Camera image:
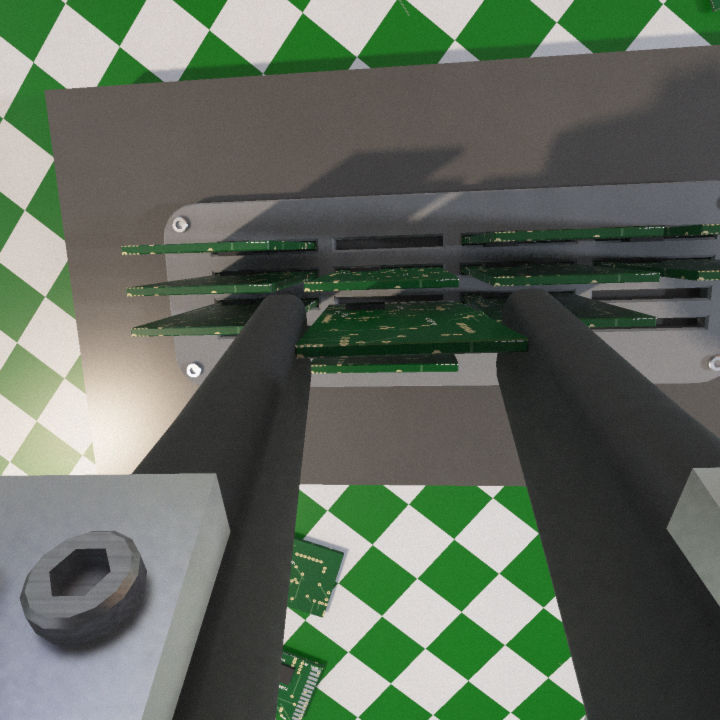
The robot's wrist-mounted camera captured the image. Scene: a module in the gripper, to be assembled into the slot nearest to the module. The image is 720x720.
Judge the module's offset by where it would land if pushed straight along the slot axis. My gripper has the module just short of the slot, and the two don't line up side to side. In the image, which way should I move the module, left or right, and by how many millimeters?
Left, 1 mm

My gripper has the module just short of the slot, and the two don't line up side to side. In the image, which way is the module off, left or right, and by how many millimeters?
Right, 1 mm

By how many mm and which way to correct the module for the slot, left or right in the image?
1 mm left

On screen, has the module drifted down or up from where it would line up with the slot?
Up

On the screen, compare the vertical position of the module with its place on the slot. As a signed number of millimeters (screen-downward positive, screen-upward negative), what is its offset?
-2 mm

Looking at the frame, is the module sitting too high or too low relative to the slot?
Too high

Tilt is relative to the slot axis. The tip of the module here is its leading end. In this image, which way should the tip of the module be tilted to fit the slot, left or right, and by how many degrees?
Right, 3.5 degrees
